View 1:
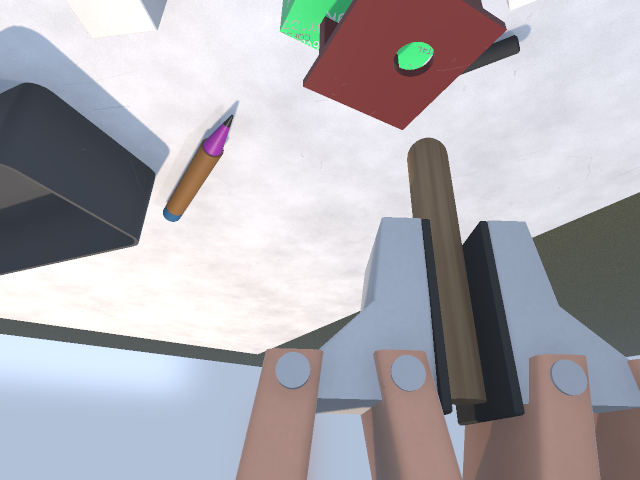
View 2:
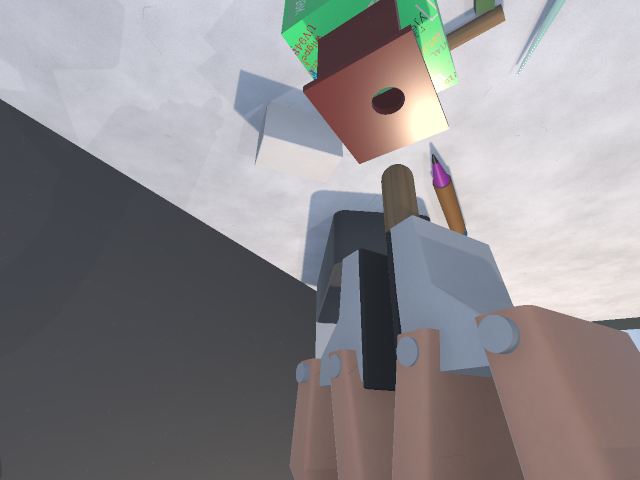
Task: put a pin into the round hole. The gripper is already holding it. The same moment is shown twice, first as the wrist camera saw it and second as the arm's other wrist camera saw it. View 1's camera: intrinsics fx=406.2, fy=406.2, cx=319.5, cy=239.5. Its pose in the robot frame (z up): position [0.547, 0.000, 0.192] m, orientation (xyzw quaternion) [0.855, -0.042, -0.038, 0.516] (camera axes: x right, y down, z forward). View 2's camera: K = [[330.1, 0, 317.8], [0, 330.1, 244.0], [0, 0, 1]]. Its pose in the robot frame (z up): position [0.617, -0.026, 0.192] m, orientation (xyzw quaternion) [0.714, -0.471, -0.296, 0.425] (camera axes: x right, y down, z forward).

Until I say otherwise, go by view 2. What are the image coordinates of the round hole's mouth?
(388, 101)
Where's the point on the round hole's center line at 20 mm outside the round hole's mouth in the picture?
(393, 150)
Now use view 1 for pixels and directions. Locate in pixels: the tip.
(425, 142)
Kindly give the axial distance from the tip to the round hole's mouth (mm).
26.4
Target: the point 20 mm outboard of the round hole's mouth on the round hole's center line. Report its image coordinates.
(421, 120)
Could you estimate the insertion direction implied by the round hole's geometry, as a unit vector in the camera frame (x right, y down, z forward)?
[0.02, -0.89, 0.46]
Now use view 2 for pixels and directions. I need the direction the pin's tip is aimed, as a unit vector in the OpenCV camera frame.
[0.02, -0.89, 0.46]
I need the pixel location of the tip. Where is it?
(395, 168)
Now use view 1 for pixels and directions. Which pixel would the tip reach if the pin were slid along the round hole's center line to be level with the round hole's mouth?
(414, 59)
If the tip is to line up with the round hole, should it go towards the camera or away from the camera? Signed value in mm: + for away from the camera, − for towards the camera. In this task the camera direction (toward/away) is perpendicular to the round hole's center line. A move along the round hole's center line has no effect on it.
0.0
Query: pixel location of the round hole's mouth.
(413, 60)
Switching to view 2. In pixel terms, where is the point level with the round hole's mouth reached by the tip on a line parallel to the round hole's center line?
(388, 100)
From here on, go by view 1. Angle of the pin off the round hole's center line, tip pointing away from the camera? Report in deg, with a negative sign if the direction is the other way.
0
